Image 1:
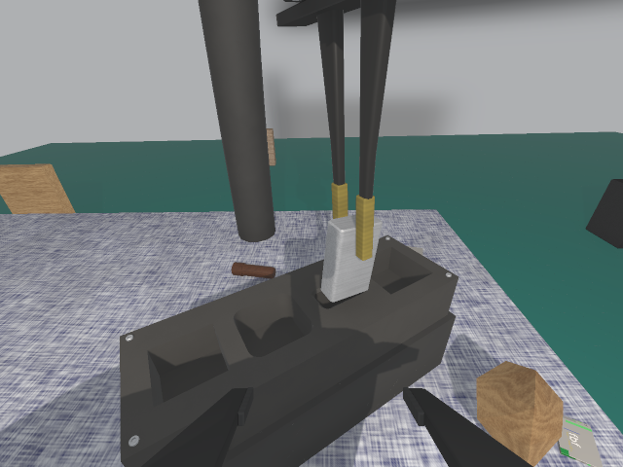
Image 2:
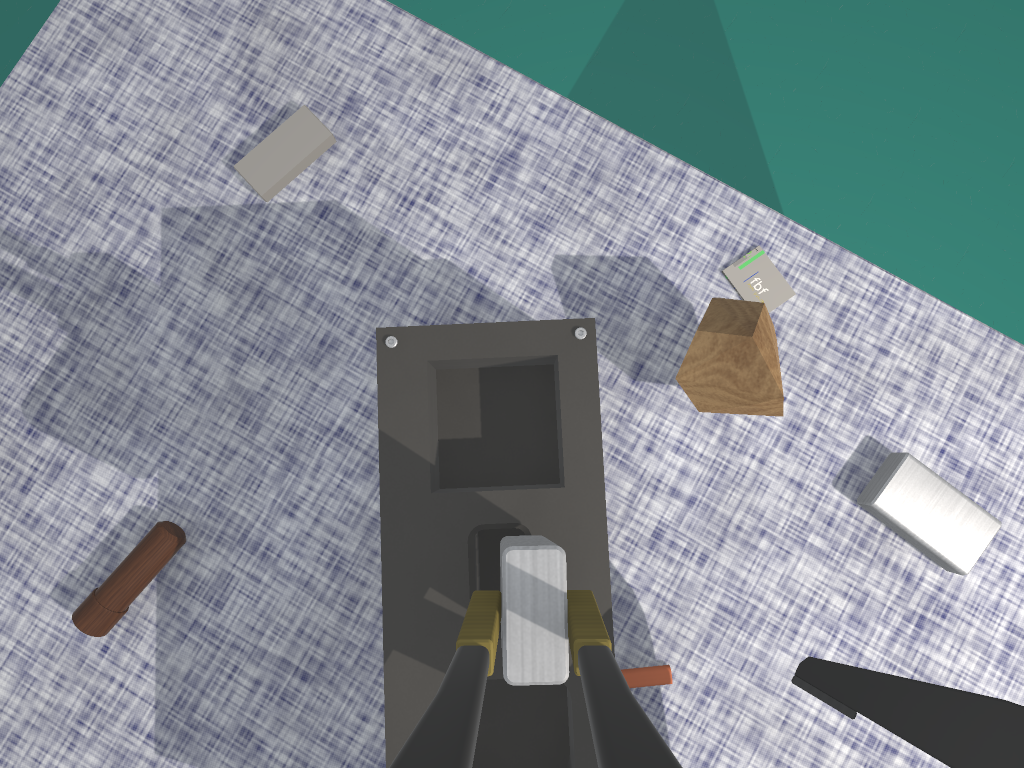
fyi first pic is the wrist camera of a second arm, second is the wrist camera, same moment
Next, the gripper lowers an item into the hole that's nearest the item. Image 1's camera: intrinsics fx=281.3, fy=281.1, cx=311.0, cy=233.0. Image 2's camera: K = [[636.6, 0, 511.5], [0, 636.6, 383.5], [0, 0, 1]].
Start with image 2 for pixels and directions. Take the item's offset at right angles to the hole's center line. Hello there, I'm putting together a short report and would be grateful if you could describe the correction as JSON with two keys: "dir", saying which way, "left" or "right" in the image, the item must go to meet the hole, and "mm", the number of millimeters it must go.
{"dir": "left", "mm": 8}

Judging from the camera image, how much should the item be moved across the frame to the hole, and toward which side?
8 mm toward the left

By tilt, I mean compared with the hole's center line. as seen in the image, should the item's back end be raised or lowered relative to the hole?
it should be lowered.

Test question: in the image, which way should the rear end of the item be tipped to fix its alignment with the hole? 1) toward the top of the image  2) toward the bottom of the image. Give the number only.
2

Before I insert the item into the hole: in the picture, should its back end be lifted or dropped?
Dropped

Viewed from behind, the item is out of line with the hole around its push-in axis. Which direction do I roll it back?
Counterclockwise

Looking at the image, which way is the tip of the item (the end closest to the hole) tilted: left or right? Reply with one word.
left
